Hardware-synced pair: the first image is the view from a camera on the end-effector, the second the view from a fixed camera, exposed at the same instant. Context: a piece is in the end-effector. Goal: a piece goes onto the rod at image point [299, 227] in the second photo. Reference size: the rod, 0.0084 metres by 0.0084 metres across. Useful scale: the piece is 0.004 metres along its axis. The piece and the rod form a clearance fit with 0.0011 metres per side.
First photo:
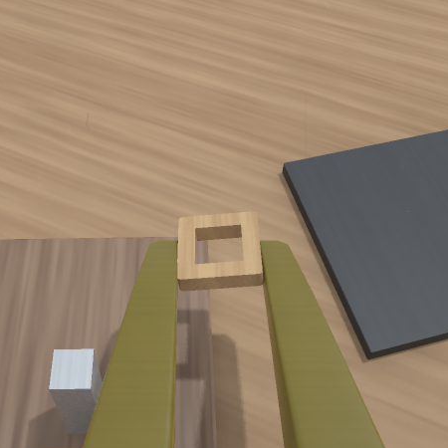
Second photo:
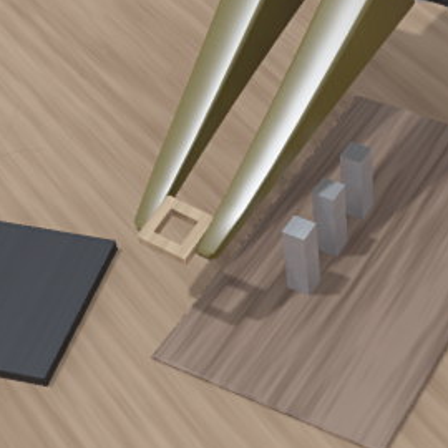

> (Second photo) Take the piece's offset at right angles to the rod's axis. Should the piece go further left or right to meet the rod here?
right

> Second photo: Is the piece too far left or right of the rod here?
left

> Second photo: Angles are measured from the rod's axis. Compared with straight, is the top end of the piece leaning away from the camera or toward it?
Toward

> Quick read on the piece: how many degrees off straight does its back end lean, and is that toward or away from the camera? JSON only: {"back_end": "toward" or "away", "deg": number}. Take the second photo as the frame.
{"back_end": "toward", "deg": 11.6}

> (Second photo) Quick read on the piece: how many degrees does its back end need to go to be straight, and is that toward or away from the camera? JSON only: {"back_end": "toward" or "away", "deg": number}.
{"back_end": "away", "deg": 11.6}
